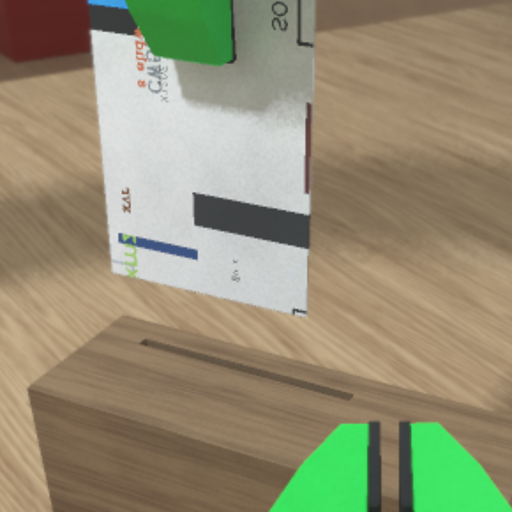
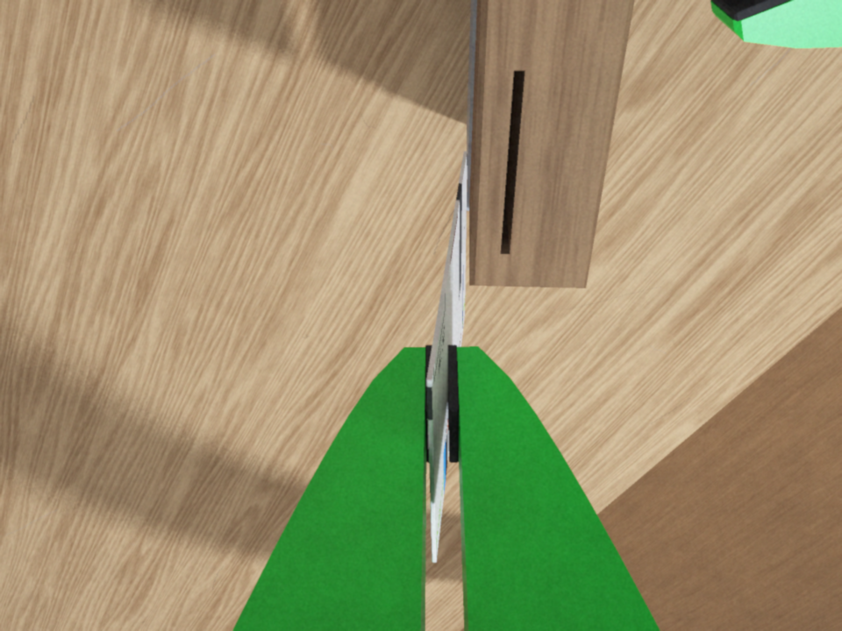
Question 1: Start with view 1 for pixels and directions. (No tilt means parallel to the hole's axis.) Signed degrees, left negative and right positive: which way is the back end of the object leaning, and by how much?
+2°
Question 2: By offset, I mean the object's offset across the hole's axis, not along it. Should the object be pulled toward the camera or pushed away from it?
pulled
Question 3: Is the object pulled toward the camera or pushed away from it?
pushed
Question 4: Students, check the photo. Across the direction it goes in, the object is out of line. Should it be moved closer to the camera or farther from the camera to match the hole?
Closer
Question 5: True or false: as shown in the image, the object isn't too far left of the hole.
False
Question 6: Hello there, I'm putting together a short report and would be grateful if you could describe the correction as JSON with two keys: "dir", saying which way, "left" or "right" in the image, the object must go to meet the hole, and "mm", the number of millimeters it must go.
{"dir": "right", "mm": 7.5}
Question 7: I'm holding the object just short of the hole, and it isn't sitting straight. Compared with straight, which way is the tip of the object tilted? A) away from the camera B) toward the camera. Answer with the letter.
B
